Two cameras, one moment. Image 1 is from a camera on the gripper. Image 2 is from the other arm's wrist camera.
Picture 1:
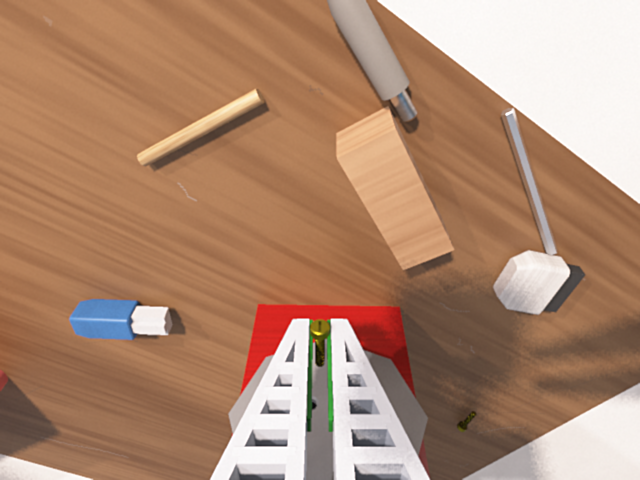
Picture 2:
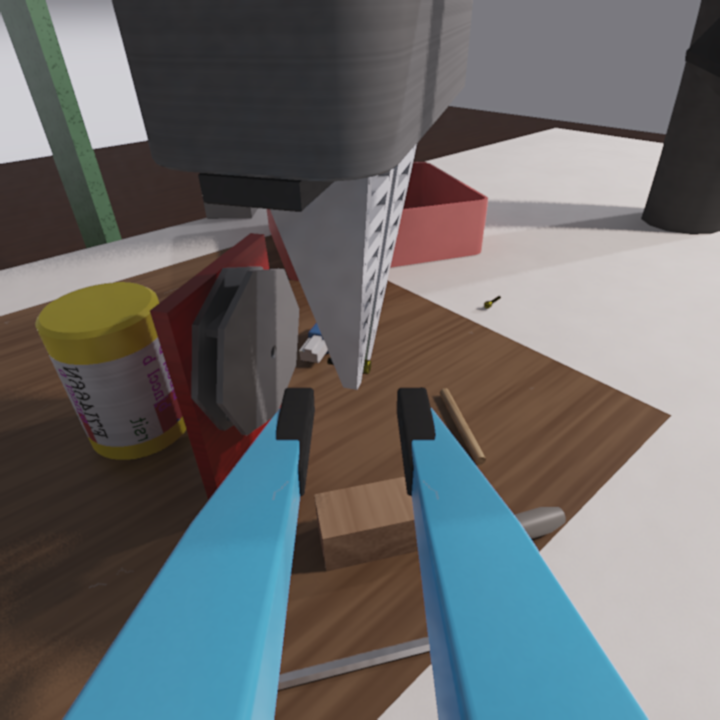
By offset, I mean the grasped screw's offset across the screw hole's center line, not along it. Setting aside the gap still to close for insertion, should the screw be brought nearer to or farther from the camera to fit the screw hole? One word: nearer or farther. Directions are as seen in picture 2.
farther

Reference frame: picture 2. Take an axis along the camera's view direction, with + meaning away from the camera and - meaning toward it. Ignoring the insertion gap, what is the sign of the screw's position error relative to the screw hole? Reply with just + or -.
-
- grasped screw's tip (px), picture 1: (319,363)
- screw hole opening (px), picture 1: (311,403)
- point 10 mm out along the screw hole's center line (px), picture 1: (310,385)
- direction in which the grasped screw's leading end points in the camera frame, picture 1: [0.00, 0.81, 0.59]
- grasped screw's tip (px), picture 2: (328,360)
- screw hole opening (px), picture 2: (273,352)
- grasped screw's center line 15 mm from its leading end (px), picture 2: (365,366)
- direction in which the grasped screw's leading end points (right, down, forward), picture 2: [-0.96, -0.15, 0.25]
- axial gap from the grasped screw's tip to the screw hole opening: 24.7 mm
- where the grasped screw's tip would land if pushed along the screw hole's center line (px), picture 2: (269,351)
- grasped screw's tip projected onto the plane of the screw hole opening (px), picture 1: (319,409)

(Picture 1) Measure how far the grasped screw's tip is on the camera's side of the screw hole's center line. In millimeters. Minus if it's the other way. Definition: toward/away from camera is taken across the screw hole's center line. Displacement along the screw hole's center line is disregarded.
2.5

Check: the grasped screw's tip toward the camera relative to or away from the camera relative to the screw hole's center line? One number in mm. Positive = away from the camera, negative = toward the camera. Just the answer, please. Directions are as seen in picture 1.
-2.5
